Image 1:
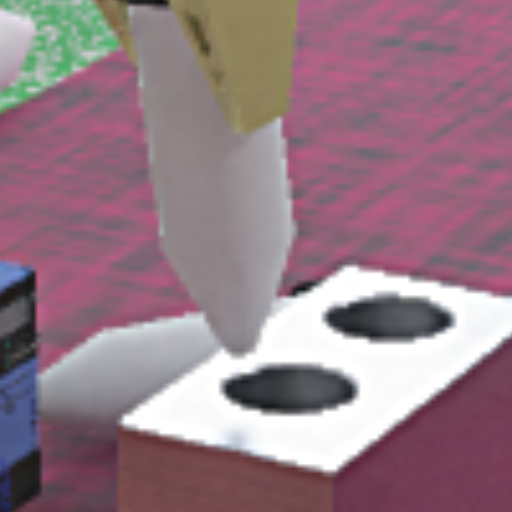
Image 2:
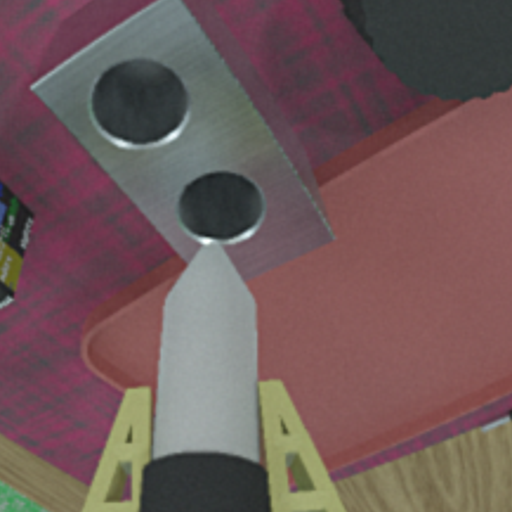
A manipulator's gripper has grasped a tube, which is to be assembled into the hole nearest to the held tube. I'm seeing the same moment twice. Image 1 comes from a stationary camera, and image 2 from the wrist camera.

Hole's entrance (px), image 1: [290, 388]
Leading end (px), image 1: [242, 351]
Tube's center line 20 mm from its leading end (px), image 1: [226, 230]
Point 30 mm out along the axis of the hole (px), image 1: [291, 207]
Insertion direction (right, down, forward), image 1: [0.00, 0.91, 0.42]
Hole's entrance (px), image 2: [220, 209]
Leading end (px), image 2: [211, 249]
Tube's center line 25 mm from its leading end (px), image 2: [209, 331]
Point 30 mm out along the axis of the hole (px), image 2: [231, 294]
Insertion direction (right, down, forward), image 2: [-0.03, -0.76, 0.65]
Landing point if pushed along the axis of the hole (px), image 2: [210, 232]
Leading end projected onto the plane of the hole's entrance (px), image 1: [242, 391]

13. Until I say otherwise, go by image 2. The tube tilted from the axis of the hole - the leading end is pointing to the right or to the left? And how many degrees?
5 degrees right

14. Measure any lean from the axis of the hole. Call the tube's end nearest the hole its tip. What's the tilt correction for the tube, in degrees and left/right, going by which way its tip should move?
5° left

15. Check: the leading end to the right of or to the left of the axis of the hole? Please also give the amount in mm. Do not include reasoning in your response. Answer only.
3.3 mm left

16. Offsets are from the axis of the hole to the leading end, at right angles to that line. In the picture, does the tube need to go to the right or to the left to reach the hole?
It needs to go to the right.

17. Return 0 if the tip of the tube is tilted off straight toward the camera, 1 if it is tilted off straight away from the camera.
0

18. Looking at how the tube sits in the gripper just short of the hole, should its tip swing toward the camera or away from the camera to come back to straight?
Its tip should swing 5° away from the camera.

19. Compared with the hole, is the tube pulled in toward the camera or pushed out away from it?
Pushed out

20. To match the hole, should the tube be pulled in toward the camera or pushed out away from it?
Pulled in

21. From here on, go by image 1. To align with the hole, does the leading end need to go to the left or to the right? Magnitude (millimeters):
7.5 mm right

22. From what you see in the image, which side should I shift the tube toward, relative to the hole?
The right
